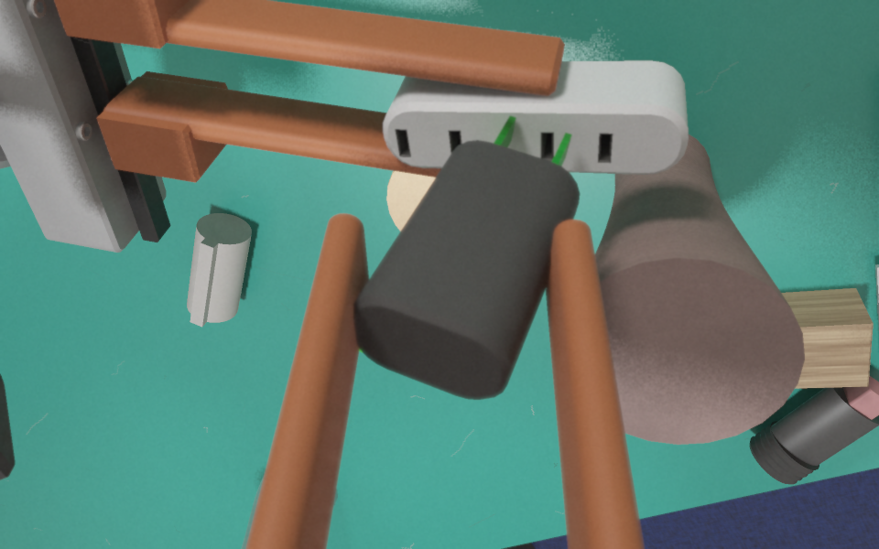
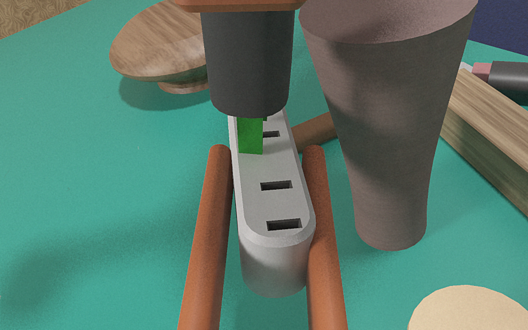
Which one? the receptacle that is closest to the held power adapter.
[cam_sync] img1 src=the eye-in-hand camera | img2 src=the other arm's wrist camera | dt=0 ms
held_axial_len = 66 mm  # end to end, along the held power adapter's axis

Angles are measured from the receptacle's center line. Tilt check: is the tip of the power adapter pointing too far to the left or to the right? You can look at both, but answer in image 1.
right
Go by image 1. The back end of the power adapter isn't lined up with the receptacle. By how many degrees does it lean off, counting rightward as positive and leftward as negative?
-9°
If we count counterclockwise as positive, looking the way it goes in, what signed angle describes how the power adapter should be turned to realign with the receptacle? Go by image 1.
12°
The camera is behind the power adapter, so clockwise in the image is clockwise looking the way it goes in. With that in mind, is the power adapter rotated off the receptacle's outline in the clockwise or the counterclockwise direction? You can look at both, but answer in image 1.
It's rotated off in the clockwise direction.
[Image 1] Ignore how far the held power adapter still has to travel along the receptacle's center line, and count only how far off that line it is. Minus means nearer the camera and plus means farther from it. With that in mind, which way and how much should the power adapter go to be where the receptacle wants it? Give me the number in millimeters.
+2.6 mm
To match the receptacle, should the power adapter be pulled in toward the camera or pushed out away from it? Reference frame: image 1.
Pushed out
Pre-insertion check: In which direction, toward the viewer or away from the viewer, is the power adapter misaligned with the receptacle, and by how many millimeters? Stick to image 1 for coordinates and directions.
Toward the viewer, 2.6 mm
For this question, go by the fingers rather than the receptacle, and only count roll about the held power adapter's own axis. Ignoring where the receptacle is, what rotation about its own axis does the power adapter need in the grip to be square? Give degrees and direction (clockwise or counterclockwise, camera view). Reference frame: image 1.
6° counterclockwise
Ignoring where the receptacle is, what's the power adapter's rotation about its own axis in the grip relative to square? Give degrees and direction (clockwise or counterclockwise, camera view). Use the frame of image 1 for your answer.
6° clockwise
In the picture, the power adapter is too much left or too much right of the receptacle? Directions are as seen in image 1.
Too much left
